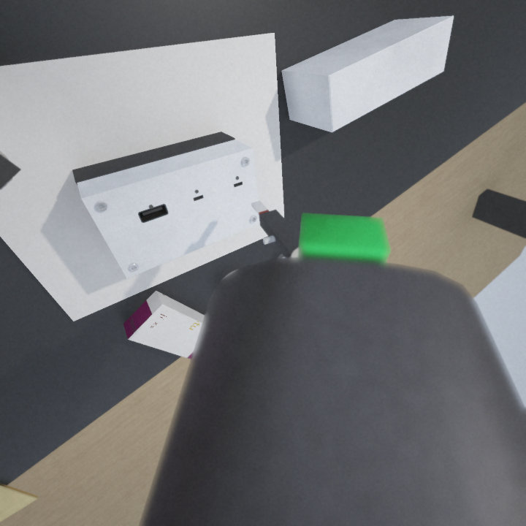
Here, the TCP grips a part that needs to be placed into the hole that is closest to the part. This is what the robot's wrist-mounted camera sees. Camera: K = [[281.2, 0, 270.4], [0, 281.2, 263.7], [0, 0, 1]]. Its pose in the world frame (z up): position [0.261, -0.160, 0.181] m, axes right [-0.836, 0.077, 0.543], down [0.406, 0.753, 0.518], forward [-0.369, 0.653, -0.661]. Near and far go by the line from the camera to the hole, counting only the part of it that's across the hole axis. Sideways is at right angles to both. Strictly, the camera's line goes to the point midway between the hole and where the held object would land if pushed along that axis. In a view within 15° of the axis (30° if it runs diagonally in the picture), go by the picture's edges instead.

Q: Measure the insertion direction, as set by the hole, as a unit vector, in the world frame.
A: [0.00, 0.00, -1.00]

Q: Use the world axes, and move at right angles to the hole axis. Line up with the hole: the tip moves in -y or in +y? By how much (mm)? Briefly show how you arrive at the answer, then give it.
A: Move down in the image ≈ -2.5 mm, along [0.75, 0.66, 0.00]
Move away from the camera ≈ 2.5 mm, along [-0.66, 0.75, 0.00]
y: -2.5 × 0.66 + 2.5 × 0.75 = 0.2 mm
Final answer: +y, 0.2 mm

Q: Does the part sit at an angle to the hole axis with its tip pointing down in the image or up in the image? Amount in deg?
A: up, 7 degrees

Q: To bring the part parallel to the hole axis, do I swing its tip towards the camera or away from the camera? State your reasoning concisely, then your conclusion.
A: If it were straight, the part would be seen about 38° from end-on
It's seen about 33° from end-on
Its rear end leans 38 - 33 = 5° towards the camera, so its tip points away from the camera
Final answer: towards

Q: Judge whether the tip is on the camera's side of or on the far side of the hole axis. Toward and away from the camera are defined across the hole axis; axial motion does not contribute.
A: camera's side

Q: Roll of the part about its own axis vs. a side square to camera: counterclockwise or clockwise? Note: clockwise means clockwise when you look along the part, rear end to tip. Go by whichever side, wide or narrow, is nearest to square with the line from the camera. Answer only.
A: clockwise

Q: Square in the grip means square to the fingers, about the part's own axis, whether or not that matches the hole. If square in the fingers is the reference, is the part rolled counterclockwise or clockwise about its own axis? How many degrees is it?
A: Can't tell exactly from this view: probably between 4 degrees clockwise and 28 degrees counterclockwise. I'd look again from closer, or from another side.

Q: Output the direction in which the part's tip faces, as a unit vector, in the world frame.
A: [-0.16, -0.01, -0.99]

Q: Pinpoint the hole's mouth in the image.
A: [238, 184]

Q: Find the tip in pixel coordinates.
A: [255, 202]

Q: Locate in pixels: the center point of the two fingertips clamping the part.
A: [307, 262]

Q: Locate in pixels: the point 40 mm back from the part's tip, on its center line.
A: [293, 246]

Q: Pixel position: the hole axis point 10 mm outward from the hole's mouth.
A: [247, 190]

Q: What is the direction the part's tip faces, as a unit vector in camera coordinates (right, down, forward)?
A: [-0.40, -0.58, 0.71]

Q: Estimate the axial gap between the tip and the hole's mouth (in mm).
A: 25.0 mm

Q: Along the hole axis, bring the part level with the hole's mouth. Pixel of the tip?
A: [232, 185]
